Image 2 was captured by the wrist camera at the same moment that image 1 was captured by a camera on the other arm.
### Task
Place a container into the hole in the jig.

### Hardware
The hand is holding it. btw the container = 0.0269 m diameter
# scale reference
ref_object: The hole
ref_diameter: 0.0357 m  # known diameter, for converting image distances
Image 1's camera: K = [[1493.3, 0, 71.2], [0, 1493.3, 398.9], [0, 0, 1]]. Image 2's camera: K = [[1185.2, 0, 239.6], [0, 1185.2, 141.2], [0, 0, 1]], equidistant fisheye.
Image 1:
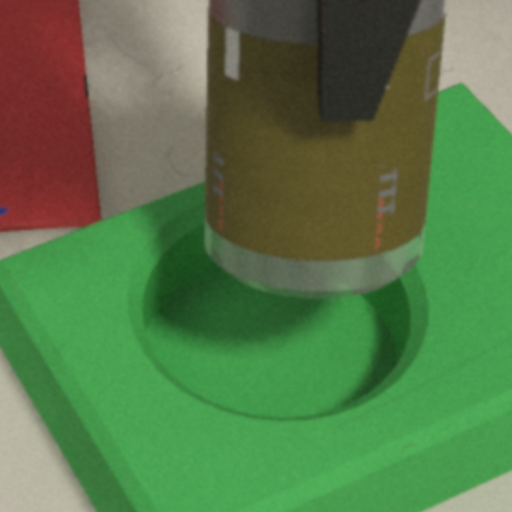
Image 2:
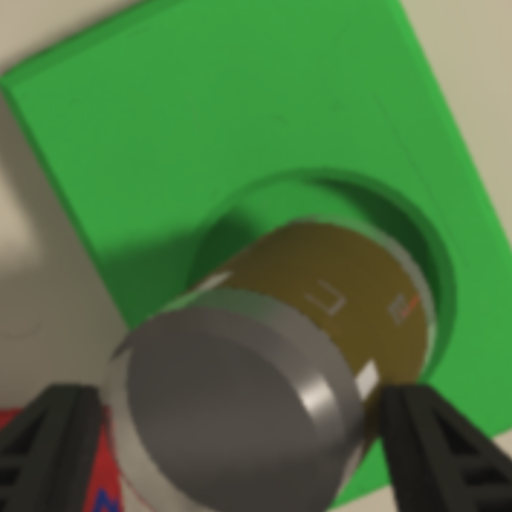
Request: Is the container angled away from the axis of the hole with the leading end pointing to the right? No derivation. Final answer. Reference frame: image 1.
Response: yes

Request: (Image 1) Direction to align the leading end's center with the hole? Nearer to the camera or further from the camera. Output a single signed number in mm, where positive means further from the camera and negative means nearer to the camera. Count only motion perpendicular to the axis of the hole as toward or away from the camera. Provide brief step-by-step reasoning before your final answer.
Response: Image 1: leading end at (311, 256), hole at (276, 299)
Image 2: leading end at (336, 311), hole at (314, 307)
Let g be the gap along the axis, d the offset away from image 1's camera, and s the offset to the right in image 1
s ≈ 3.7 mm
In image 1 it looks 5.7 mm out along the axis: 0.65 g + 0.76 d - 0.01 s = 5.7
In image 2 it looks 2.7 mm across the axis (right is positive): -0.93 d + 0.36 s = 2.7
Solving: g = 10.5 mm, d = -1.5 mm
So: 1.5

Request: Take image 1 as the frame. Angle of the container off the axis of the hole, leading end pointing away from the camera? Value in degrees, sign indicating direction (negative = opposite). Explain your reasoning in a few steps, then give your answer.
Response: Leading end at (311, 256)
10 mm back along its center line: (315, 182)
If it were straight, that would be at (319, 201)
The difference has a component of 22.6 px further from the camera
At about 5.96 px/mm, that's 22.6 / 5.96 = 3.8 mm
Its rear end leans asin(3.8 / 10) = 22° that way, so its leading end points nearer to the camera
So: -22
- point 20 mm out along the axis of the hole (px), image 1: (289, 193)
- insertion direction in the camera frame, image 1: [0.03, 0.59, 0.81]
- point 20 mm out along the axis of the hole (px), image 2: (324, 364)
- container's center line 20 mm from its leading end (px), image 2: (281, 369)
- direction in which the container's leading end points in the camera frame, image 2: [0.39, -0.20, 0.90]
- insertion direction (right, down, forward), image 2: [0.00, -0.21, 0.98]
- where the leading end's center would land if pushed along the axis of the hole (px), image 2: (330, 284)
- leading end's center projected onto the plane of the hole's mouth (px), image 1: (303, 310)
